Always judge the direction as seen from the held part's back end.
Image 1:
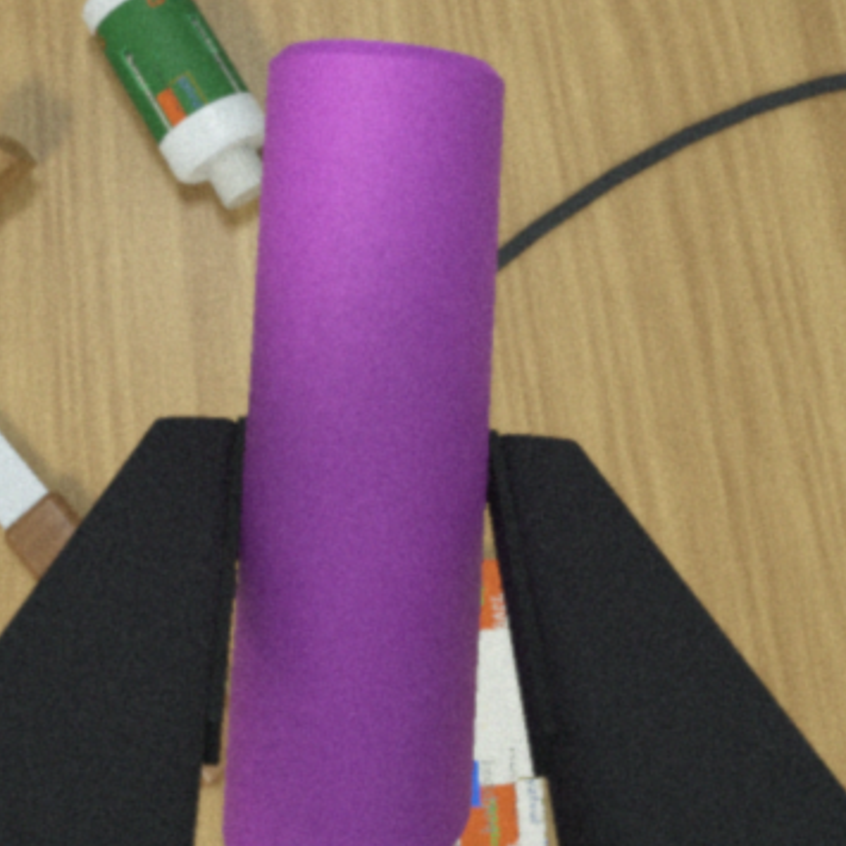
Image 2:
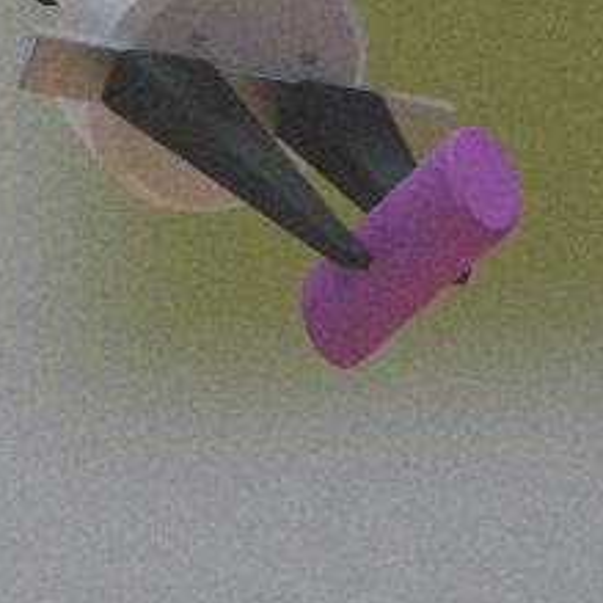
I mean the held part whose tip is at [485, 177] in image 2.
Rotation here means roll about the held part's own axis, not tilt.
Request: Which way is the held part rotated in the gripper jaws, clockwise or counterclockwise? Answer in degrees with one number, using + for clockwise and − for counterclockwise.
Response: -16
